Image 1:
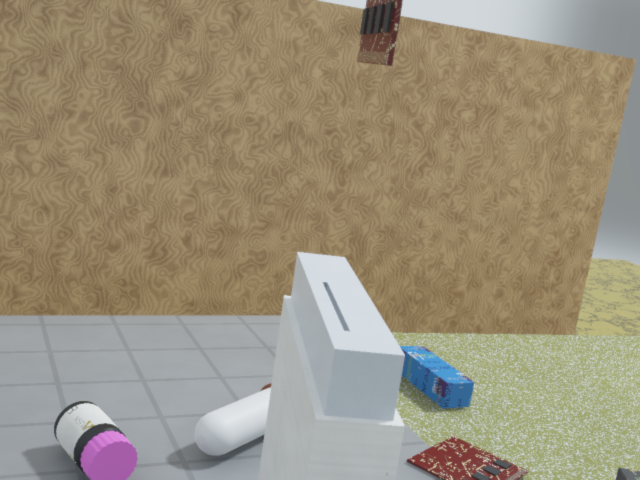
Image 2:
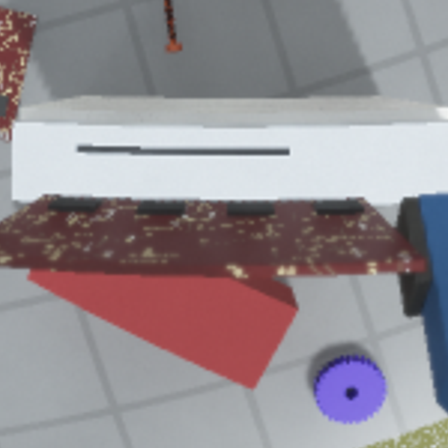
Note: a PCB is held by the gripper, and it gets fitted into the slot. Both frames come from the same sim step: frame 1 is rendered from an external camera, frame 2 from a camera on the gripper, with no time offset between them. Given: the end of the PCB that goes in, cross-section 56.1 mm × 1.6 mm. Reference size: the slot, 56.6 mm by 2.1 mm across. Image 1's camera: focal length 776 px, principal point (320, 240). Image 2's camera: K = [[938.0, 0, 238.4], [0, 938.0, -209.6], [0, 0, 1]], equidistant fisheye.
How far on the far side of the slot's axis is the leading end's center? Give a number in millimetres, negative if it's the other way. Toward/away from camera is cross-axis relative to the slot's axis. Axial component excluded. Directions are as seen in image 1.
7.6
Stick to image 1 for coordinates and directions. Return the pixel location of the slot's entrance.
(334, 304)
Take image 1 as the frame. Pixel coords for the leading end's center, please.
(372, 63)
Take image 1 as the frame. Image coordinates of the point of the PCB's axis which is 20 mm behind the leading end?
(382, 3)
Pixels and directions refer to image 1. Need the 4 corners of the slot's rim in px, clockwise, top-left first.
(322, 282), (327, 282), (350, 331), (343, 330)
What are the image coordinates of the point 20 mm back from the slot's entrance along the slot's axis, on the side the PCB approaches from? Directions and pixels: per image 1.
(343, 250)
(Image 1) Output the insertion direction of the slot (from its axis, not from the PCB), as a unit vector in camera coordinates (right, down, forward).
[-0.14, 0.97, 0.21]
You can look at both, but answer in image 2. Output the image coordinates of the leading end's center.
(203, 203)
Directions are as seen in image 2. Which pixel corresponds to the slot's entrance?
(182, 151)
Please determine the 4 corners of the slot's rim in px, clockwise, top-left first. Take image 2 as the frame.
(77, 145), (288, 147), (288, 155), (77, 152)
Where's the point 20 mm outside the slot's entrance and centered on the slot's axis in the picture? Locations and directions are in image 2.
(178, 159)
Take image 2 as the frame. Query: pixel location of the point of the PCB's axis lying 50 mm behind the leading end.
(188, 260)
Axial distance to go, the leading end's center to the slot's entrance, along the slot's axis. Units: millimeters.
84.6 mm
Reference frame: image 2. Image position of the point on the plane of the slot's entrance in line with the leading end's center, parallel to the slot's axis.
(210, 158)
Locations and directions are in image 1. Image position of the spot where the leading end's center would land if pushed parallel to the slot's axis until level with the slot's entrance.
(336, 298)
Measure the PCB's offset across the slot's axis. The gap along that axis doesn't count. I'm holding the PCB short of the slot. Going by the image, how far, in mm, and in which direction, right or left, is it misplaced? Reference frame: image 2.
7.5 mm, right
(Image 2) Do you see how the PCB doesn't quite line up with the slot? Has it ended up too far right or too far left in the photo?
It's ended up too far right.
